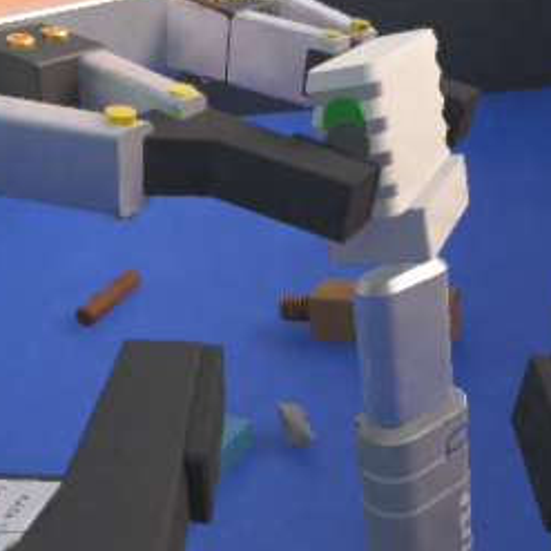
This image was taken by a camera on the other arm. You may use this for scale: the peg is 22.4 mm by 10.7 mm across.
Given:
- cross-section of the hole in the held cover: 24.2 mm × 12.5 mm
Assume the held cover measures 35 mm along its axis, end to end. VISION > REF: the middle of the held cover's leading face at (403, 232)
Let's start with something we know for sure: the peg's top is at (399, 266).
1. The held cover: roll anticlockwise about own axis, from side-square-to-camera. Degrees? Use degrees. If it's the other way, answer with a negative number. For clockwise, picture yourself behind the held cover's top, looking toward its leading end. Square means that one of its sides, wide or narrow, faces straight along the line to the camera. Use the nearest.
-20
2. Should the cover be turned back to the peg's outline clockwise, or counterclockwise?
clockwise
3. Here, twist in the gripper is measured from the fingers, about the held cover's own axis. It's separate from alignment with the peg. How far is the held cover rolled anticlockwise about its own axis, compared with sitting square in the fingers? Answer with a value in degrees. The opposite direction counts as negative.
6
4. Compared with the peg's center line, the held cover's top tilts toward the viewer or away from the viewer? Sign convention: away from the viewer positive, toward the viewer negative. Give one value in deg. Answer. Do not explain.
0
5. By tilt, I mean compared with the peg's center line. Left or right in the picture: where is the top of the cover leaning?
Left
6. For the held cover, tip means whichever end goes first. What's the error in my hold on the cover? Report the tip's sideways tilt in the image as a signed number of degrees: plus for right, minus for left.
4°
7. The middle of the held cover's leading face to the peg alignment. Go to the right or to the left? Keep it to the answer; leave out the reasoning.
Left
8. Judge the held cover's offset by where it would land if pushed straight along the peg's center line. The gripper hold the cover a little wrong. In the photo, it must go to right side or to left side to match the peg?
Left side
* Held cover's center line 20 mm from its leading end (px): (387, 133)
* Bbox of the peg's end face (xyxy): [361, 251, 435, 282]
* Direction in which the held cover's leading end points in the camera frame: [0.21, 0.88, 0.43]
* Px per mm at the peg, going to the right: 4.9
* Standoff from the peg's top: 6.8 mm
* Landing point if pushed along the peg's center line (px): (405, 263)
